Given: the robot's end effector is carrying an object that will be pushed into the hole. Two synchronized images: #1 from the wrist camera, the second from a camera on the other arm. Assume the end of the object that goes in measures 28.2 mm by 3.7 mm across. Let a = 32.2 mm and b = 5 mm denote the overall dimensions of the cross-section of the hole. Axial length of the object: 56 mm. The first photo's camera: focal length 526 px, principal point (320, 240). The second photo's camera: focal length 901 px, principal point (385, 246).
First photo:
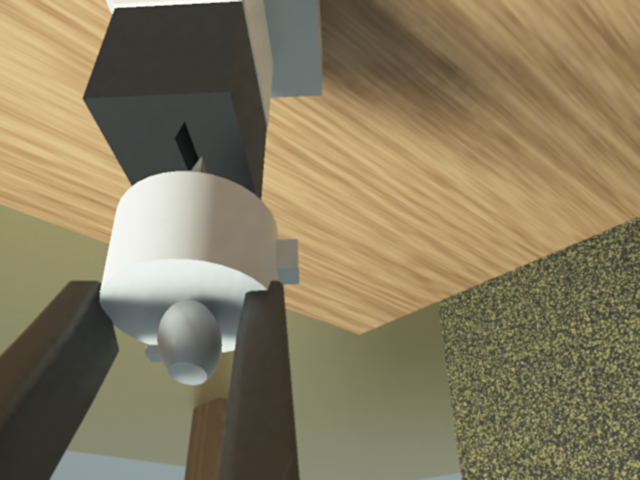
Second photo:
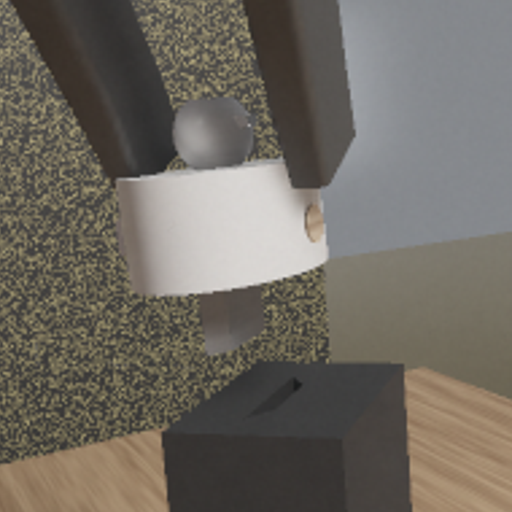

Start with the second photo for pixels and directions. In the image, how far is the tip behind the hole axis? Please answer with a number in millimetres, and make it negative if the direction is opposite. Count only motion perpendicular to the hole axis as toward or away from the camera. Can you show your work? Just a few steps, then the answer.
The second photo: tip at (242, 340), hole at (280, 396)
The first photo: tip at (204, 187), hole at (190, 158)
Let g be the gap along the axis, d the offset away from the second photo's camera, and s the offset to the right in the second photo
s ≈ -7.7 mm
In the second photo it looks 13.8 mm out along the axis: 0.96 g + 0.3 d + 0.01 s = 13.8
In the first photo it looks 5.3 mm across the axis (right is positive): 0.7 d - 0.71 s = 5.3
Solving: g = 14.5 mm, d = -0.2 mm
=> -0.2

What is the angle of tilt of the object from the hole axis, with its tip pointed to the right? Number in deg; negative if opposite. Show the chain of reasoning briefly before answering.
Tip at (242, 340)
50 mm back along its center line: (214, 127)
If it were straight, that would be at (224, 126)
The difference has a component of 11.0 px to the left
At about 4.46 px/mm, that's 11.0 / 4.46 = 2.5 mm
Its rear end leans asin(2.5 / 50) = 3° that way, so its tip points to the right
=> 3

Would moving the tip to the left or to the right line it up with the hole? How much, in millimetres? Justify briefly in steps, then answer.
Tip at (242, 340), hole at (280, 396)
Gap along the axis ≈ 14.6 mm
Pushed straight in, it lands at (247, 400)
Its miss has a component of 32.5 px to the left
Scale that way ≈ 4.24 px/mm
Offset = 32.5 / 4.24 = 7.7 mm
=> right, 7.7 mm

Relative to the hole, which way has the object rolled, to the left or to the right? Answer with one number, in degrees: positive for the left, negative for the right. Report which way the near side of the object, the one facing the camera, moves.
3
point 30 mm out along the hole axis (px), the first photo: (176, 238)
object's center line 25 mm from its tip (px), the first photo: (198, 260)
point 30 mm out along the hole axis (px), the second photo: (270, 273)
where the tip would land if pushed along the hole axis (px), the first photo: (210, 150)
